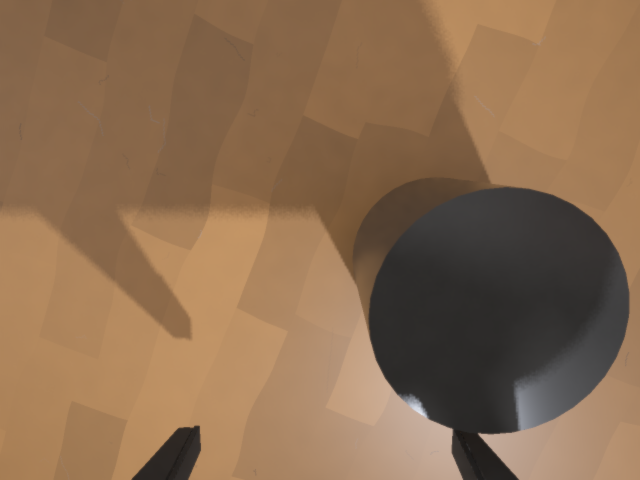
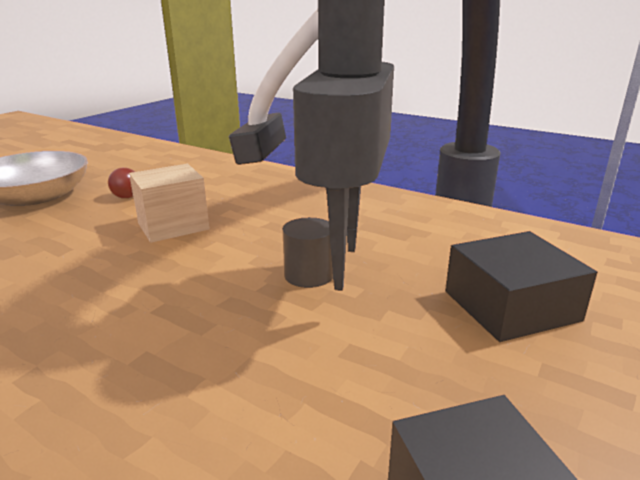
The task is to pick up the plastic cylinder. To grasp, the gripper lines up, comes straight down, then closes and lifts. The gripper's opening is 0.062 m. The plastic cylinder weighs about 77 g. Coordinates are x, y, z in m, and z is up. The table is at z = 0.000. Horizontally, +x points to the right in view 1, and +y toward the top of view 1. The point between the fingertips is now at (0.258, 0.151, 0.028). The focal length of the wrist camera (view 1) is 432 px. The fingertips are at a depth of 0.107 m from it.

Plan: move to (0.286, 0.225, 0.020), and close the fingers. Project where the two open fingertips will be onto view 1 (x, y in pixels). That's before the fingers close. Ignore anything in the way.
(313, 134) and (578, 134)

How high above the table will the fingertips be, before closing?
0.020 m

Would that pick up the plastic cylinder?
No.
